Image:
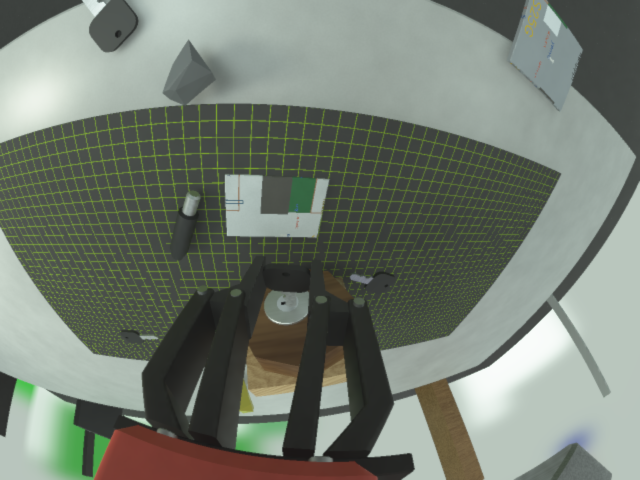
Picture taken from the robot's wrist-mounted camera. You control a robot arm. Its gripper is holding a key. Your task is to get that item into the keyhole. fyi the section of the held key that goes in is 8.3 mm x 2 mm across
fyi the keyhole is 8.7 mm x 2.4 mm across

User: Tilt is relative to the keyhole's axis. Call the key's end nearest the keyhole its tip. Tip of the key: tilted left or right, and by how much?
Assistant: Left by 4.0°

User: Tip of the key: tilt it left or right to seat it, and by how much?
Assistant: Right by 4.0°

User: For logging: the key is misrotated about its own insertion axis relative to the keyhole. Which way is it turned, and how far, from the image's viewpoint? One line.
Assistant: clockwise 12.8 degrees

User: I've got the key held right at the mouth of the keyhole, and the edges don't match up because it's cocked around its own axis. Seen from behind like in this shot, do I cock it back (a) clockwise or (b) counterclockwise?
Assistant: b

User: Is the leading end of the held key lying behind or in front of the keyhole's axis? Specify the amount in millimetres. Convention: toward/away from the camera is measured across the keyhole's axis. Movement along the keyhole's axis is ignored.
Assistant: in front, 4 mm

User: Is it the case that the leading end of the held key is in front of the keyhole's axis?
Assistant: yes

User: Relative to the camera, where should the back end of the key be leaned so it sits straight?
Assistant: Away from the camera

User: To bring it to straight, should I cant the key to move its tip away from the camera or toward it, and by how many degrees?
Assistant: Tip toward the camera, 11.8°
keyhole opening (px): (287, 302)
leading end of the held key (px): (290, 305)
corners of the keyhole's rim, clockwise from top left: (280, 302), (293, 299), (294, 302), (281, 305)
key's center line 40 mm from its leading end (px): (286, 273)
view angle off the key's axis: 23.9 degrees
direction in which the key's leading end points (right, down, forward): [-0.05, 0.62, 0.79]
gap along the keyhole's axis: 2 mm
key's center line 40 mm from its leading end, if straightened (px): (277, 262)
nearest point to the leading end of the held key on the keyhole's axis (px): (287, 300)
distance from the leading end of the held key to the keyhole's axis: 4 mm
